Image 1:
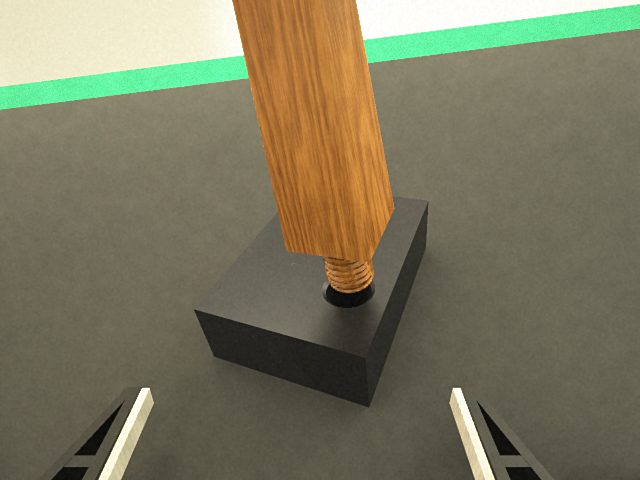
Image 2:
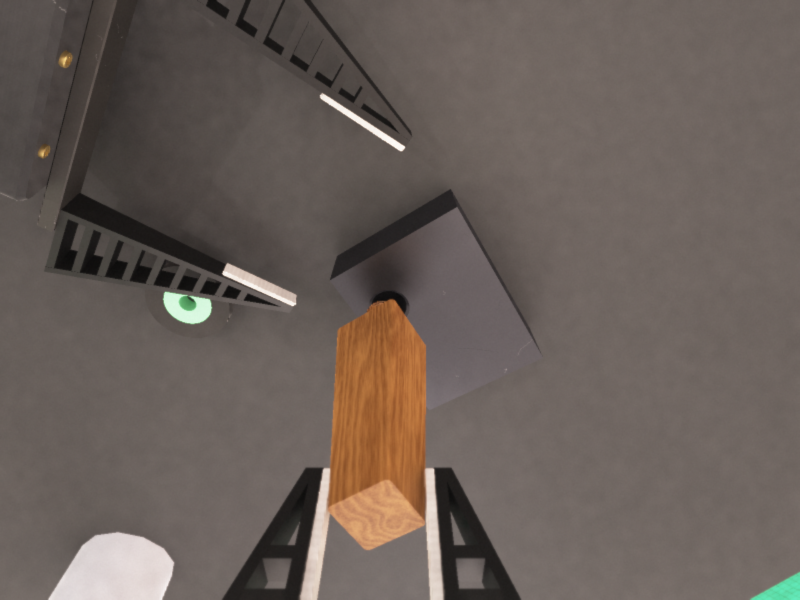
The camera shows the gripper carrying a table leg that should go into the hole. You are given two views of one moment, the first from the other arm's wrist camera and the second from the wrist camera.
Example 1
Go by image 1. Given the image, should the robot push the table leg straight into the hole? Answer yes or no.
No. Tilt the table leg's tail end 4° right, pivoting on its leading end. Move the table leg 1.4 mm left and 2.1 mm away from the camera. Then guide it straight in.
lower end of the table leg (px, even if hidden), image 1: [351, 277]
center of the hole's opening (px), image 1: [348, 288]
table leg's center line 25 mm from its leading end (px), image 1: [339, 219]
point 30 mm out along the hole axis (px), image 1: [341, 219]
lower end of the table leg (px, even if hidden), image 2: [383, 315]
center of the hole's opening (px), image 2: [389, 308]
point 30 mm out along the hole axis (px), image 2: [387, 344]
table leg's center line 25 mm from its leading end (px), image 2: [382, 343]
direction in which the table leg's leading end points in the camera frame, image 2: [-0.02, -0.41, 0.91]
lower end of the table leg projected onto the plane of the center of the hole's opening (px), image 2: [383, 307]
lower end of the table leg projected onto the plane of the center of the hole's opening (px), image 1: [352, 292]
